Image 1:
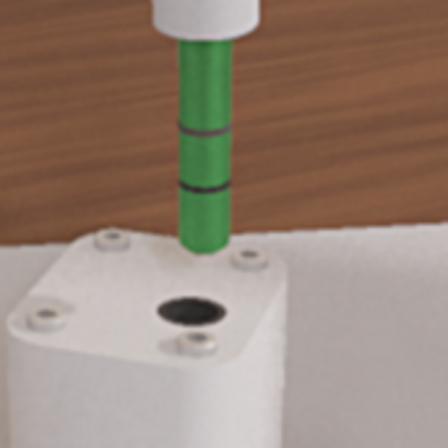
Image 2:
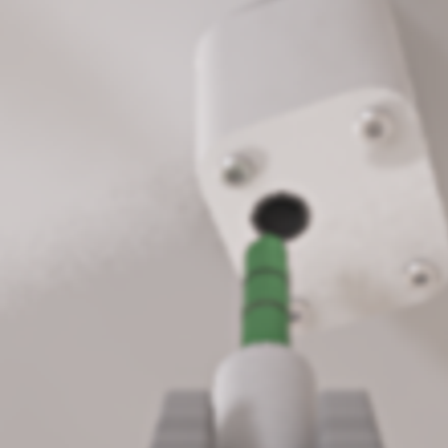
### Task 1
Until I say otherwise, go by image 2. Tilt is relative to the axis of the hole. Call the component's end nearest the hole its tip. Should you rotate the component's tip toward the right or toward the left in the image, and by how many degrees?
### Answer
Toward the left, 2°

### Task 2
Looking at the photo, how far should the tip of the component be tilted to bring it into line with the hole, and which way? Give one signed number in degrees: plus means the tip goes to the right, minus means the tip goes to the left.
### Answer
-2°

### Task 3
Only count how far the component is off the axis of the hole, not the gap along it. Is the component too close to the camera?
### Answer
Yes.

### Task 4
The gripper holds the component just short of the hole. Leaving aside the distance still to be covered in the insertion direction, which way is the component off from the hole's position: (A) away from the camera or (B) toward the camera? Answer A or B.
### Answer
B

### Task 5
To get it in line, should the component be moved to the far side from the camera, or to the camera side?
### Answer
To the far side from the camera, 1.5 mm.

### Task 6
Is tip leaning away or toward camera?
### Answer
away

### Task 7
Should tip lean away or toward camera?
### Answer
toward

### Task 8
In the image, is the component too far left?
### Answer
Yes

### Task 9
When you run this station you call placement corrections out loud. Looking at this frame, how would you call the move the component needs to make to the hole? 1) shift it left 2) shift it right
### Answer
2
